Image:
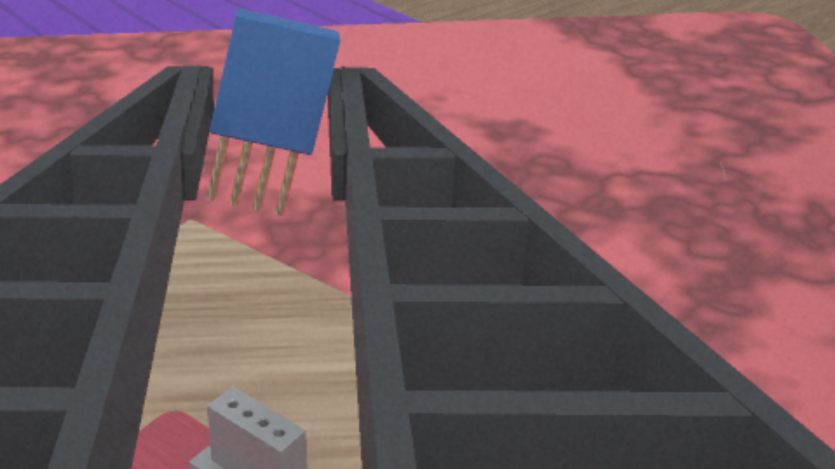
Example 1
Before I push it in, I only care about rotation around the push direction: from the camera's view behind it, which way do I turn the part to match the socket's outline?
Clockwise
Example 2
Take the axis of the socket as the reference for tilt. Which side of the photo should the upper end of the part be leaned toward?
The left.
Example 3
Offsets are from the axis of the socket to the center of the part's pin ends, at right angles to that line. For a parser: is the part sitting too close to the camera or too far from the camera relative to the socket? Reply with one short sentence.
It is too close to the camera.
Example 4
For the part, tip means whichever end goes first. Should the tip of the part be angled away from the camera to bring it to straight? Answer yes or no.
yes
